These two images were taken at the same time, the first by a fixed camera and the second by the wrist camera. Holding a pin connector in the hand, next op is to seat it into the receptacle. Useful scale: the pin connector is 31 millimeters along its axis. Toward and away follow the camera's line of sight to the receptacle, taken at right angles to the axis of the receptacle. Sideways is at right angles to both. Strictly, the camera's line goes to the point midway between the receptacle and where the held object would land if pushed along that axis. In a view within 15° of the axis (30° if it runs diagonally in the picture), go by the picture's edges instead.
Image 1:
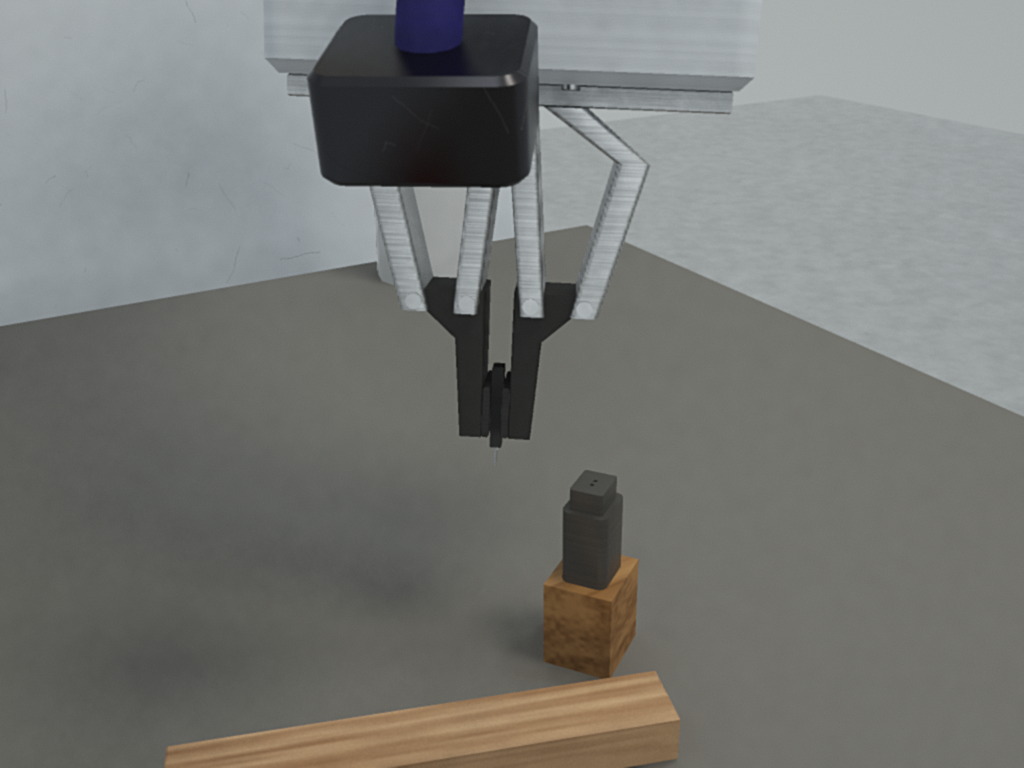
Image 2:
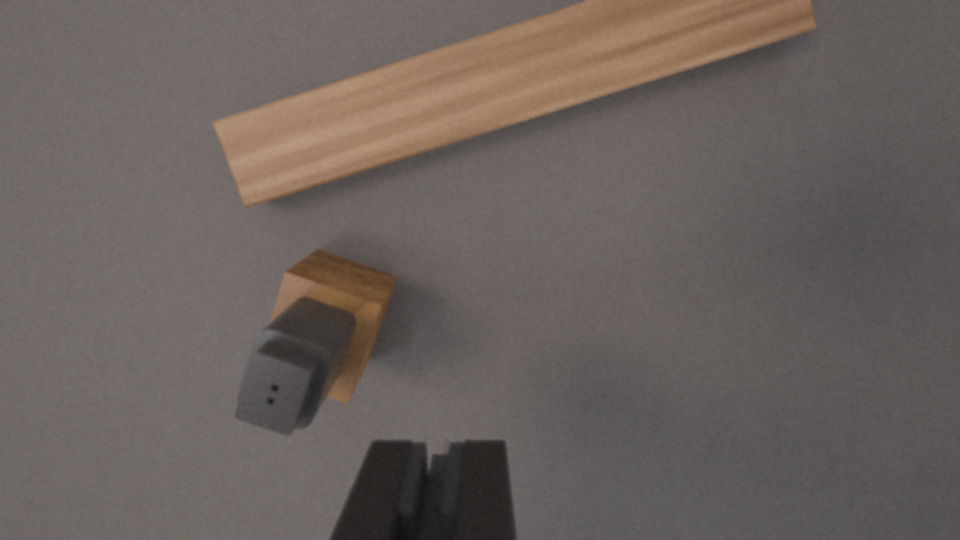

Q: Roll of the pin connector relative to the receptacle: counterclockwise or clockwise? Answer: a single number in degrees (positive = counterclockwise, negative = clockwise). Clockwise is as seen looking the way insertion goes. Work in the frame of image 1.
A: 22
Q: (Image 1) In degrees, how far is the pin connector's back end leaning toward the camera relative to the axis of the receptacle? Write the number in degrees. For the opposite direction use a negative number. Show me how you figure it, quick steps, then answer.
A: If it were straight, the pin connector would be seen about 61° from end-on
It's seen about 70° from end-on
Its back end leans 70 - 61 = 9° away from the camera, so its tip points toward the camera
Answer: -9
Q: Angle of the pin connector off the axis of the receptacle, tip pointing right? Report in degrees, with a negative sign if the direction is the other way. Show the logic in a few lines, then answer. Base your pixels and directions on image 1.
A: Tip at (495, 462)
30 mm back along its center line: (498, 367)
If it were straight, that would be at (493, 372)
The difference has a component of 5.0 px right
At about 3.4 px/mm, that's 5.0 / 3.4 = 1.5 mm
Its back end leans asin(1.5 / 30) = 3° that way, so its tip points left
Answer: -3
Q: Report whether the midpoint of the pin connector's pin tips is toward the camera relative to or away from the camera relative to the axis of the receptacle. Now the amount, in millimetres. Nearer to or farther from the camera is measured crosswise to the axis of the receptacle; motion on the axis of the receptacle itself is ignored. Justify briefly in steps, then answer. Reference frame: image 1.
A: Image 1: tip at (495, 462), receptacle at (593, 482)
Image 2: tip at (447, 446), receptacle at (272, 395)
Let g be the gap along the axis, d the offset away from image 1's camera, and s the offset to the right in image 1
s ≈ -29.3 mm
In image 1 it looks 5.1 mm out along the axis: 0.87 g + 0.49 d + 0.03 s = 5.1
In image 2 it looks 29.1 mm across the axis (right is positive): 0.68 d - 0.74 s = 29.1
Solving: g = 0.7 mm, d = 10.9 mm
Answer: away, 10.9 mm
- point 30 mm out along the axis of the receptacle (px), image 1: (595, 389)
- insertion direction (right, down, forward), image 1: [0.01, 0.91, 0.41]
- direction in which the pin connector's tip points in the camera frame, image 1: [-0.04, 0.96, 0.27]
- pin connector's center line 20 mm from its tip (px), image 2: (435, 530)
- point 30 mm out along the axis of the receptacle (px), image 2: (197, 488)
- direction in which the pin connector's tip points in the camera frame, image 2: [0.04, -0.35, 0.93]
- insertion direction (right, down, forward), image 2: [0.00, -0.20, 0.98]
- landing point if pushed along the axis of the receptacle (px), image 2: (447, 445)
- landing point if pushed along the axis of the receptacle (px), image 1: (495, 464)
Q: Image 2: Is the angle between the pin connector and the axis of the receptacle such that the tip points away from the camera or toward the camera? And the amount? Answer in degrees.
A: toward, 9°
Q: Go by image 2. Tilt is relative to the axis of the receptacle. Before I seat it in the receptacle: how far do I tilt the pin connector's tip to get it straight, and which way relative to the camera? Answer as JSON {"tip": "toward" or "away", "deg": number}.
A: {"tip": "away", "deg": 9}
